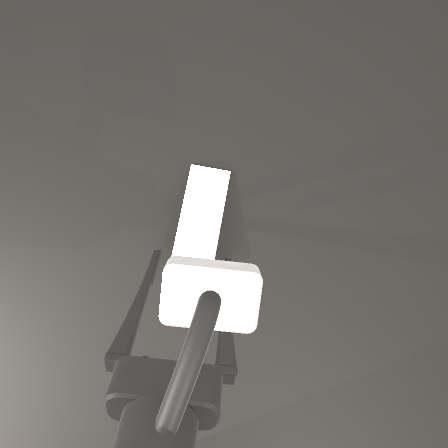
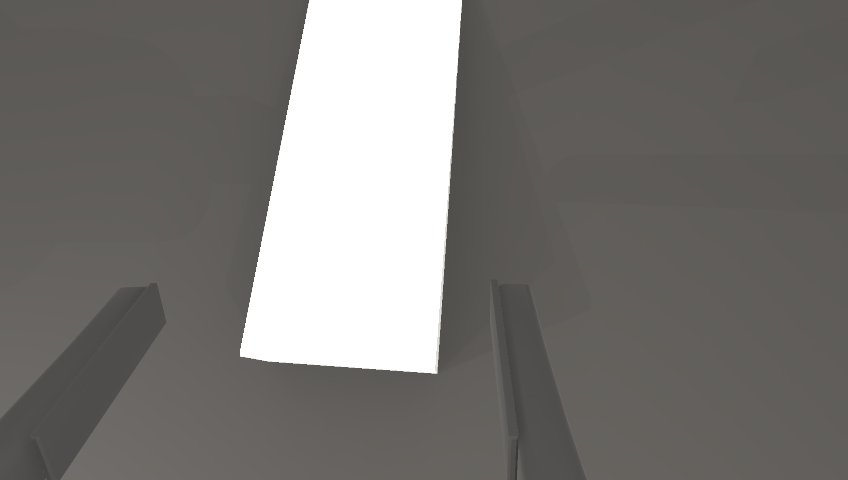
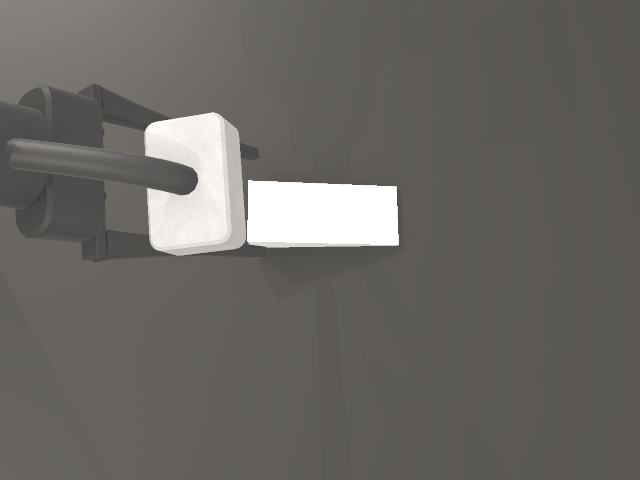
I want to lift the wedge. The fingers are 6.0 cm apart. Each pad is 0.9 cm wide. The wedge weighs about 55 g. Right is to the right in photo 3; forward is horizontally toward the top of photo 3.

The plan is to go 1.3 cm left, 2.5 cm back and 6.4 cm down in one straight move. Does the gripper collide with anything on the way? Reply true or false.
true
